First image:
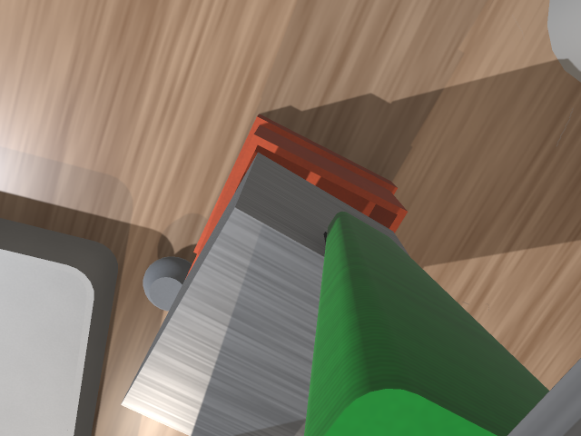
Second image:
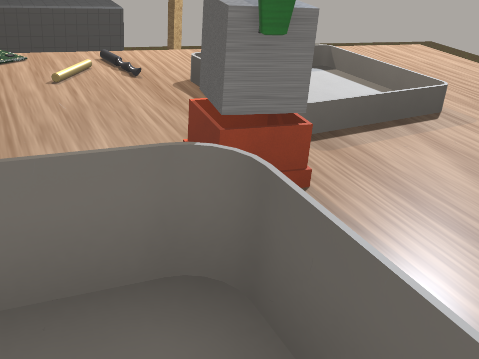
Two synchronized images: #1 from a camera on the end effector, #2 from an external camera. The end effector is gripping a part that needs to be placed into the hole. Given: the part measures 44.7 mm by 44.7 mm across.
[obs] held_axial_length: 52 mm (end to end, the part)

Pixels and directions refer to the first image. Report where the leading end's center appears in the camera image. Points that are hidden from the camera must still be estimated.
(287, 256)
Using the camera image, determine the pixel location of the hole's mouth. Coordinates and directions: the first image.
(293, 246)
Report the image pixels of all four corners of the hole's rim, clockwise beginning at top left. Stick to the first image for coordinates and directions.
(257, 144), (397, 214), (324, 334), (194, 277)
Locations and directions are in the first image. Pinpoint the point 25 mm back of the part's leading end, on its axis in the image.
(286, 297)
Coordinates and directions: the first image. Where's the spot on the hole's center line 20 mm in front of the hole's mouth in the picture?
(294, 275)
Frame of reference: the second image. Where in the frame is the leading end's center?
(250, 100)
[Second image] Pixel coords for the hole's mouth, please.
(248, 110)
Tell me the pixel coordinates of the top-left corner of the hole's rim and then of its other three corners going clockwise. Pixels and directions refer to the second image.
(194, 99), (270, 96), (307, 122), (222, 128)
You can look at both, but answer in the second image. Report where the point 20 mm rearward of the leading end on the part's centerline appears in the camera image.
(253, 63)
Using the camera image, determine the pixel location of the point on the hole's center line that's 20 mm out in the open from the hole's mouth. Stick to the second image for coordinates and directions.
(251, 74)
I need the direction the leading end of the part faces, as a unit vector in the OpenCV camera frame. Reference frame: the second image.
[-0.07, 0.90, 0.42]
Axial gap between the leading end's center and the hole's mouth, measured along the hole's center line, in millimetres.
5.2 mm
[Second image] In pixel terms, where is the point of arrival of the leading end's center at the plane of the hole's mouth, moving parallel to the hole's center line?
(249, 109)
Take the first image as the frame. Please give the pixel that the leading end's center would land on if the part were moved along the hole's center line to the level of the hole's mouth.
(287, 249)
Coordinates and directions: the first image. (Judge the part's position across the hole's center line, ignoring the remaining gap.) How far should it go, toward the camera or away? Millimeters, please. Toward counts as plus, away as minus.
+0.9 mm
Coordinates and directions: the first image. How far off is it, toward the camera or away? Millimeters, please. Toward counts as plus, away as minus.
-0.9 mm
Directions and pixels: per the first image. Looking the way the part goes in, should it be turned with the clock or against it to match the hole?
Against it
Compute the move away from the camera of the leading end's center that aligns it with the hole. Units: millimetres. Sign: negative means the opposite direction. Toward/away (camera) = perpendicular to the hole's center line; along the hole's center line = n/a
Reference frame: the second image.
-2.1
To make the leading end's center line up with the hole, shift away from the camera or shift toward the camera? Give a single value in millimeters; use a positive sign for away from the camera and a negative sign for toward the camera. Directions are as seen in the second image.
-2.1
